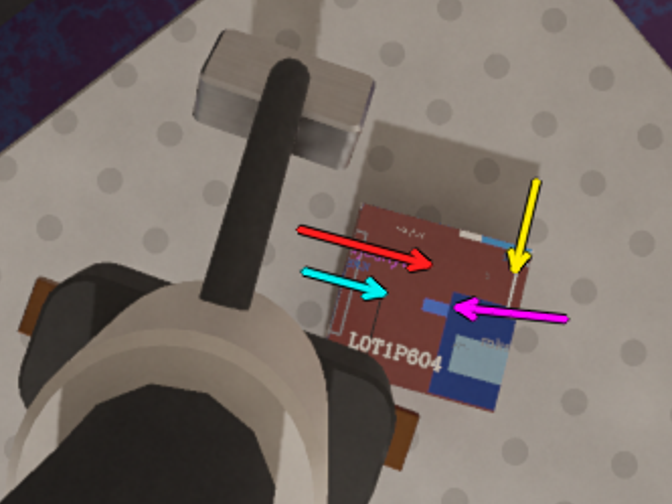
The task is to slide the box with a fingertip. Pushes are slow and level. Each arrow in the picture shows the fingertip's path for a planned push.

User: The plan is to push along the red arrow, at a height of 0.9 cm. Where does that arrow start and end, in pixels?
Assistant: From (300, 229) to (427, 264)

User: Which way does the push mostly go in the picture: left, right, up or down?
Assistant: right

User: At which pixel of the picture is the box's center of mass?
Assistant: (425, 304)

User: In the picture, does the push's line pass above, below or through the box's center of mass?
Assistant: Above it

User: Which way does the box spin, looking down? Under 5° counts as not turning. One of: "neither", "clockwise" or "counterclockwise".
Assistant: clockwise
